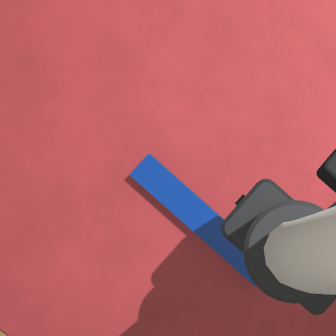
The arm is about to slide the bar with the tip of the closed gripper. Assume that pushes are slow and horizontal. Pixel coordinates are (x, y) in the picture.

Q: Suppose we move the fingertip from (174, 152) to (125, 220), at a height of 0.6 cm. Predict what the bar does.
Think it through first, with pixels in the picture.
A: In the picture, it goes mostly down.
The center of mass is at (202, 219).
The push's line passes left of the center of mass.
Pushing down, left of the center of mass, turns it counterclockwise.
Answer: It slides, and turns counterclockwise by about 40° (seen from above).
